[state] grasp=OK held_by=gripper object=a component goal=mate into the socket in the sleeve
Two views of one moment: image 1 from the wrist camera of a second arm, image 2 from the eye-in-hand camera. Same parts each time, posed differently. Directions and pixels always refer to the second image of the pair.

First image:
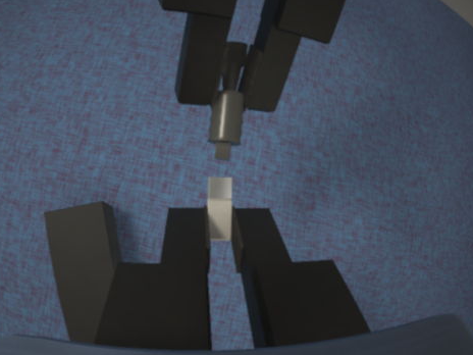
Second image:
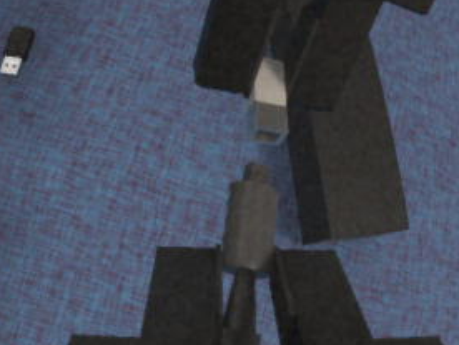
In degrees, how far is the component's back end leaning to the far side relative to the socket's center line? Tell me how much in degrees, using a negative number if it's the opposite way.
1
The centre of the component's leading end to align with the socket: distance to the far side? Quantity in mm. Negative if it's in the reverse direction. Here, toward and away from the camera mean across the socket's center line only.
-3.2
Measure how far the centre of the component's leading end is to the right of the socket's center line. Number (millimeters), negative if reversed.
-2.7
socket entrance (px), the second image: [266, 136]
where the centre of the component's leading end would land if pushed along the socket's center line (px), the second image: [256, 143]

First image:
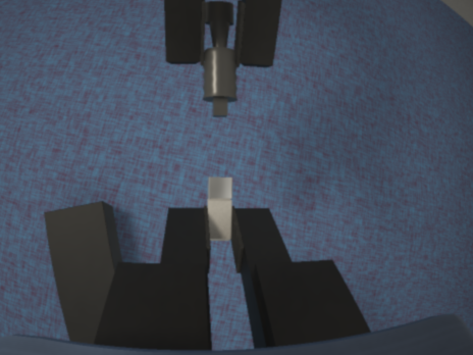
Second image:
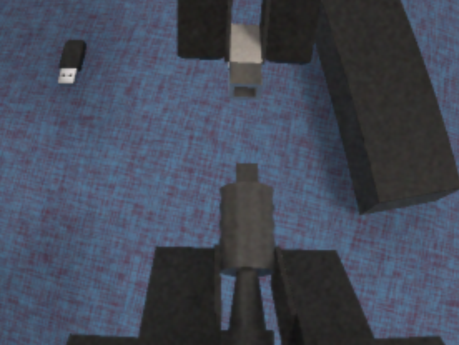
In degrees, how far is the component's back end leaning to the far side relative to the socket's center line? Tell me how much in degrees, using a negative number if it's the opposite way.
0
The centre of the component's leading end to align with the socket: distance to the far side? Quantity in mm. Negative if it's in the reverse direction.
0.0
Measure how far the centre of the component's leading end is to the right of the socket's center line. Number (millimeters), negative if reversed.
0.0
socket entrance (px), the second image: [245, 92]
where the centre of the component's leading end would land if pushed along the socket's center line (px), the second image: [245, 92]

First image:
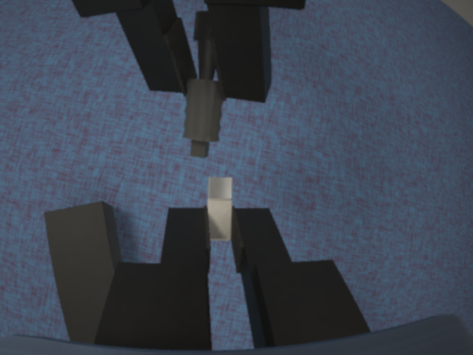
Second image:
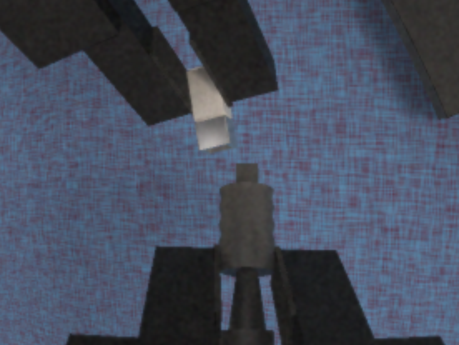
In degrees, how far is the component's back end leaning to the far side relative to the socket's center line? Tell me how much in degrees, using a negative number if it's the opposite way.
-17
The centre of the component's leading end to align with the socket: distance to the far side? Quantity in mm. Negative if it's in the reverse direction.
7.2
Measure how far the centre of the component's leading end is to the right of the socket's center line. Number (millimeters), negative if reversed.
6.3
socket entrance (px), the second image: [218, 149]
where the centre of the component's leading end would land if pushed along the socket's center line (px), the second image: [241, 138]

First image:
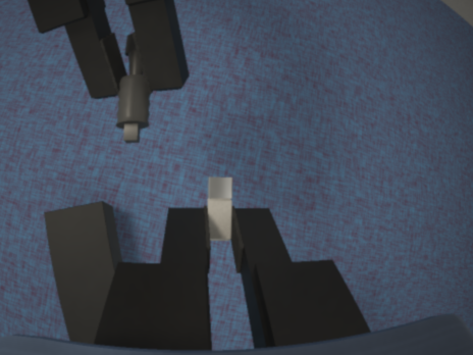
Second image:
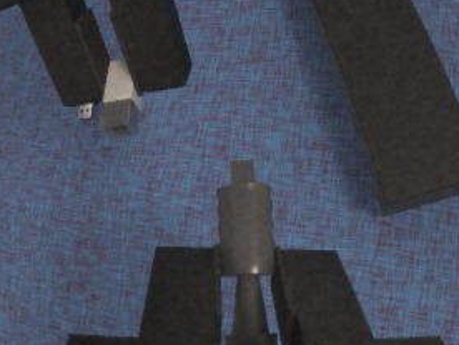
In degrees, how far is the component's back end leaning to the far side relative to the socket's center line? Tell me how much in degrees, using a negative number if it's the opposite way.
9
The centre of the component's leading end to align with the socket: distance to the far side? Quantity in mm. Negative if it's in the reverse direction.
10.7
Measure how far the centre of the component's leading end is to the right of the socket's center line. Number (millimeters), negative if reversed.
32.6
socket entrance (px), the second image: [118, 130]
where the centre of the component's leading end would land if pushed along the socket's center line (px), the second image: [242, 116]

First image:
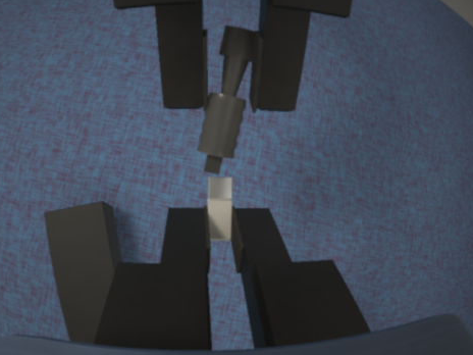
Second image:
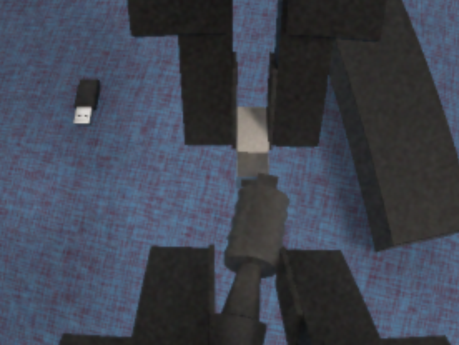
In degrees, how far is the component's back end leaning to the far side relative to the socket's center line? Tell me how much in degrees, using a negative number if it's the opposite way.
-16
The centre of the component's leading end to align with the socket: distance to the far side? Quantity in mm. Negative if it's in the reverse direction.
6.2
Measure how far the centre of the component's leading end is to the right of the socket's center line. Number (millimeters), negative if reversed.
4.1
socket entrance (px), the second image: [252, 182]
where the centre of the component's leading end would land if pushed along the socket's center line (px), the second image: [267, 172]
